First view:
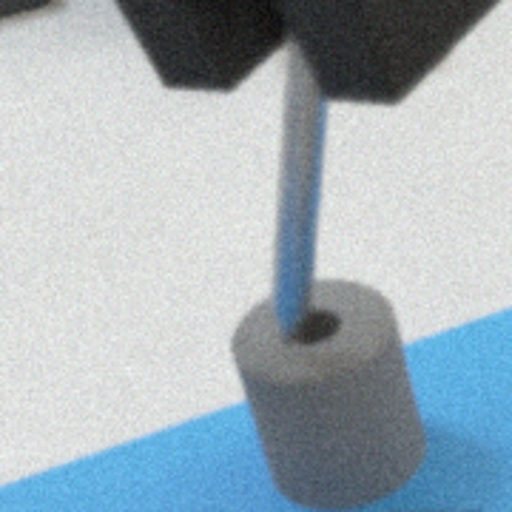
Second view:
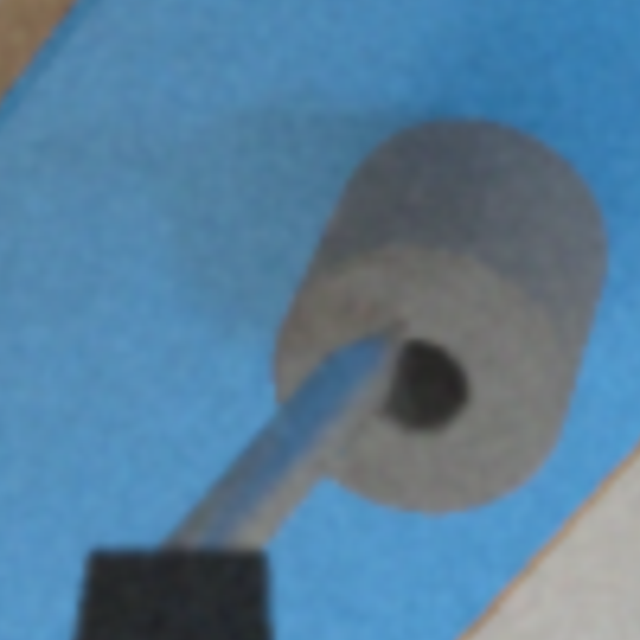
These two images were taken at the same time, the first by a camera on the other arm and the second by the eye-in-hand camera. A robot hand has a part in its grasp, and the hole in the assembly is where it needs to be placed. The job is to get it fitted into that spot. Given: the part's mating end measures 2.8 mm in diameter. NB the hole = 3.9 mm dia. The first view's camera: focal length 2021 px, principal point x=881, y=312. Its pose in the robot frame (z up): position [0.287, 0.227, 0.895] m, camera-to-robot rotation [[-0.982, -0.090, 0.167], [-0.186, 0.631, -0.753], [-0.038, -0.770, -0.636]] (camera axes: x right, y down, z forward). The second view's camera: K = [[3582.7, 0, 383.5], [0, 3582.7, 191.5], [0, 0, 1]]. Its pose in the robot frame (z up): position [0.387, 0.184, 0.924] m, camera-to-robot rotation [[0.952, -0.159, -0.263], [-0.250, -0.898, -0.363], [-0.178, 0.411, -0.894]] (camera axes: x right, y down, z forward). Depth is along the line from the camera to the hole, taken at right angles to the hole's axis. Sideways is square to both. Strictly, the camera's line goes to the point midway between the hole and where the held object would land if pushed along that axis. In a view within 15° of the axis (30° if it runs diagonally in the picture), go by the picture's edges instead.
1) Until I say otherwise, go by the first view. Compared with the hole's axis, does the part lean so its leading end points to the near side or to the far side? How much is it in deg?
Far side, 7°
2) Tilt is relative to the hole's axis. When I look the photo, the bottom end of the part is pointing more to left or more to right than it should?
left
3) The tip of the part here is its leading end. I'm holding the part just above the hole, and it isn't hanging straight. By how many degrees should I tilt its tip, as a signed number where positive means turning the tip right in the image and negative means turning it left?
14°
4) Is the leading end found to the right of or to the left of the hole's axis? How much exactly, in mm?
Left, 1.9 mm
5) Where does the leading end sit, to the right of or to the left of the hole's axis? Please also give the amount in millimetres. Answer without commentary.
Left, 1.9 mm
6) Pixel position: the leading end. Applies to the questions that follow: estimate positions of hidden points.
x=287, y=344
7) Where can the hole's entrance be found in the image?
x=312, y=325
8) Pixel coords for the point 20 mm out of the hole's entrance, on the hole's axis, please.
x=245, y=89
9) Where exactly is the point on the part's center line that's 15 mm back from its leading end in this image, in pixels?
x=300, y=178
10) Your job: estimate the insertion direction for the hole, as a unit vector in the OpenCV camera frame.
[0.04, 0.77, 0.64]
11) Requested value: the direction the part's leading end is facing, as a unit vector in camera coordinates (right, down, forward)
[-0.24, 0.73, 0.64]
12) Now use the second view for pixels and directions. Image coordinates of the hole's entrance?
x=417, y=387
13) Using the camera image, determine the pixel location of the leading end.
x=402, y=324
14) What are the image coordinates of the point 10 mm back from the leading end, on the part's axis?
x=283, y=463
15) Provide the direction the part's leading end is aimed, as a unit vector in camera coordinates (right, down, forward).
[0.43, -0.47, 0.77]
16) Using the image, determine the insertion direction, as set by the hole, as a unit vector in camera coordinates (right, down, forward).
[0.18, -0.41, 0.89]
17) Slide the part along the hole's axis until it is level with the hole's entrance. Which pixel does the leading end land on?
x=406, y=315
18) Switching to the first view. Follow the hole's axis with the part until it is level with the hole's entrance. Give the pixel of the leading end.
x=290, y=353
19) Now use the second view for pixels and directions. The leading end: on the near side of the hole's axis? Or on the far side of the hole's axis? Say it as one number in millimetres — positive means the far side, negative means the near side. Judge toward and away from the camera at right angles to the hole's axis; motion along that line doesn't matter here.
-2.7
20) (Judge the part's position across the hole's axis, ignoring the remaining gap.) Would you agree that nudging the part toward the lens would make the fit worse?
Yes
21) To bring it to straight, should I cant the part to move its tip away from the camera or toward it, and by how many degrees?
Tip away from the camera, 10°
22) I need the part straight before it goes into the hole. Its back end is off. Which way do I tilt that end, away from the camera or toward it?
Toward the camera.
